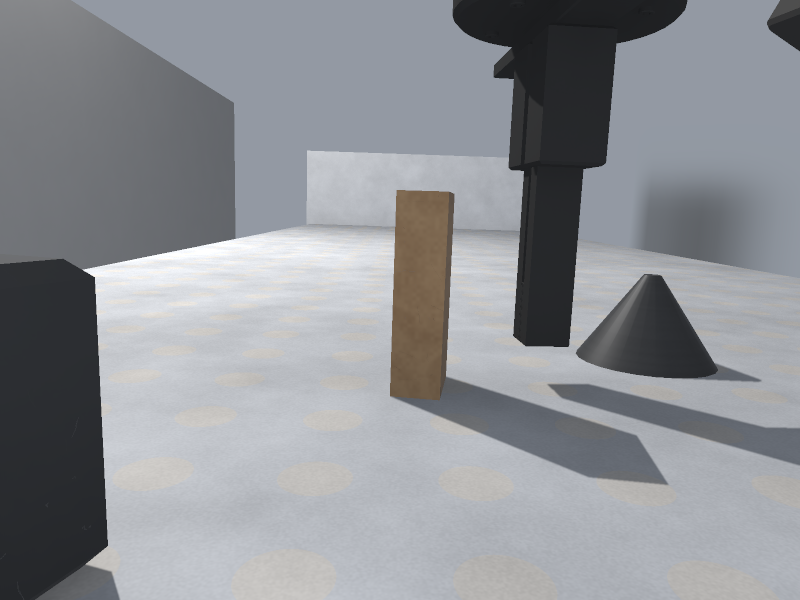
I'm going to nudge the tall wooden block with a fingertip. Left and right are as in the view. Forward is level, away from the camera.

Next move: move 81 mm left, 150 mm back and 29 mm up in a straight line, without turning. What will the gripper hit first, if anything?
Nothing
